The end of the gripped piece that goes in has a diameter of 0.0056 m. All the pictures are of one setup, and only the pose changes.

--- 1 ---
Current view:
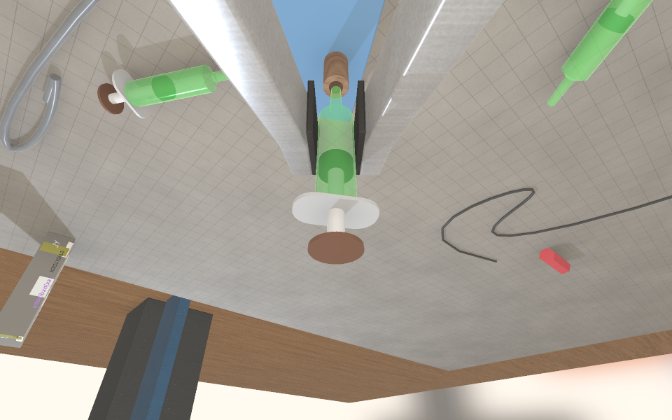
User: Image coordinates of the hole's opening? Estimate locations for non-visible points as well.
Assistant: (335, 87)
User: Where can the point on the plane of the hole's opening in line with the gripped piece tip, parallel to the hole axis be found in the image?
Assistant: (335, 87)
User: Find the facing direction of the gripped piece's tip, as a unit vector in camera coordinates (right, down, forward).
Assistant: [0.00, -0.80, 0.60]

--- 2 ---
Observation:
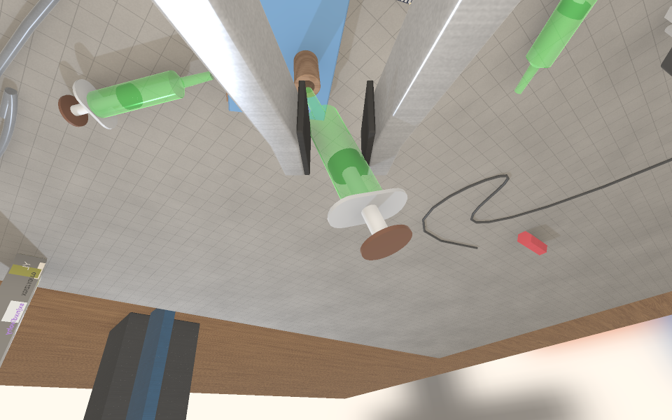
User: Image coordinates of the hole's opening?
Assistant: (307, 86)
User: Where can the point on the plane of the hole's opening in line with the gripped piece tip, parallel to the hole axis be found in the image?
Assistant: (307, 86)
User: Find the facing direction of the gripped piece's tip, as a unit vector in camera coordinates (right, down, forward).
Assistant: [-0.35, -0.77, 0.54]

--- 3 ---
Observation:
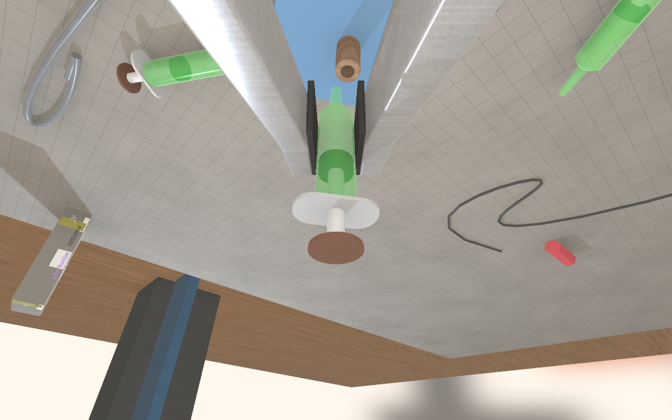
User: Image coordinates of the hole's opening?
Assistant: (347, 71)
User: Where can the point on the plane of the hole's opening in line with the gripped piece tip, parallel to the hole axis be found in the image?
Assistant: (336, 75)
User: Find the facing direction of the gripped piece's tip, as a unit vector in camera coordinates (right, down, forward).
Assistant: [0.00, -0.80, 0.60]

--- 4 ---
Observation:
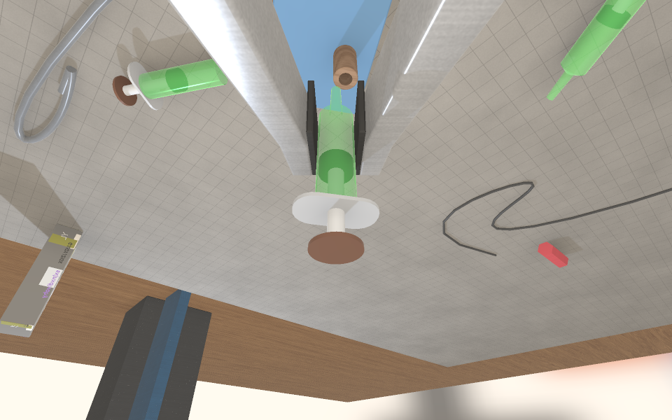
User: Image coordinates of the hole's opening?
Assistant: (345, 79)
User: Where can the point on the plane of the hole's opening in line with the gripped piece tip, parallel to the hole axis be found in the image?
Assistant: (335, 76)
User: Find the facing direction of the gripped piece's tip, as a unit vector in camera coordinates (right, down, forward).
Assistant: [0.00, -0.80, 0.60]

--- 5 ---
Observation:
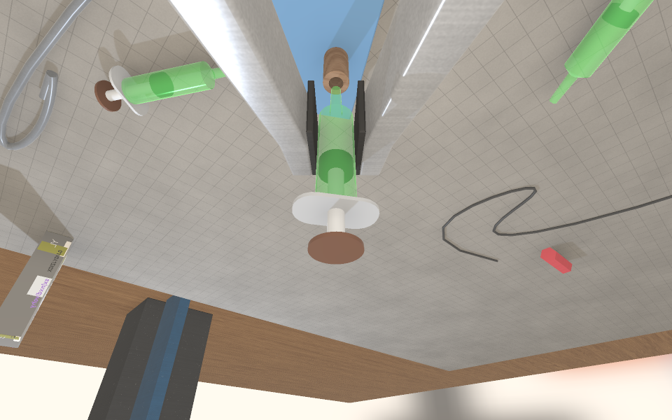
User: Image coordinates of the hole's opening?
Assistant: (336, 83)
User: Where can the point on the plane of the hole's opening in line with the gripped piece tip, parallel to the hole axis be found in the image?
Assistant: (335, 88)
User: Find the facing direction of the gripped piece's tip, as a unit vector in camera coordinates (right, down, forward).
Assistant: [0.00, -0.80, 0.60]

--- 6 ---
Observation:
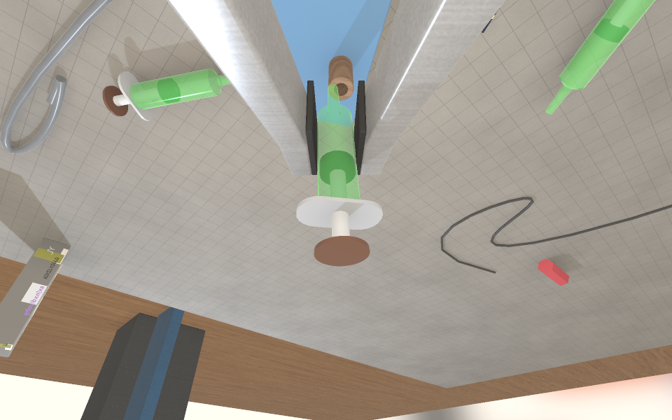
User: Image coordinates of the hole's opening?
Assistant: (341, 89)
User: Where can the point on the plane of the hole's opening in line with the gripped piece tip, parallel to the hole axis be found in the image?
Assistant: (332, 83)
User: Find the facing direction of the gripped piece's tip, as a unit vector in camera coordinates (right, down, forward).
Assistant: [-0.04, -0.82, 0.57]

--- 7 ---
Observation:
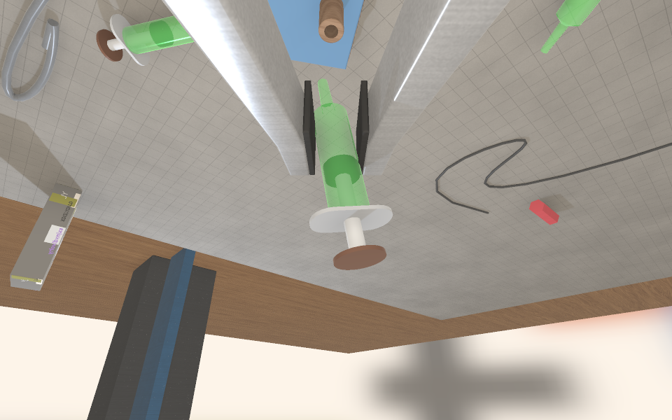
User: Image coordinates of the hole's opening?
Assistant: (331, 31)
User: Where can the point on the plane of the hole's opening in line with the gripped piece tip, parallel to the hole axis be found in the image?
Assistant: (323, 42)
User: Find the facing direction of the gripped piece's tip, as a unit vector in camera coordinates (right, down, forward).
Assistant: [-0.16, -0.86, 0.48]

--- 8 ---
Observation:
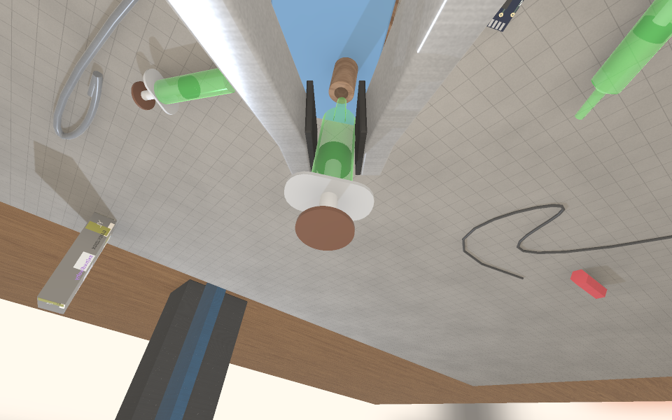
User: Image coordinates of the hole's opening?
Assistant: (341, 93)
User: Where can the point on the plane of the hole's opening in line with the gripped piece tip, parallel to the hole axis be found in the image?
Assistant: (342, 100)
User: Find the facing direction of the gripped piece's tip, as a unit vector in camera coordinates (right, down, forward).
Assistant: [0.07, -0.68, 0.73]
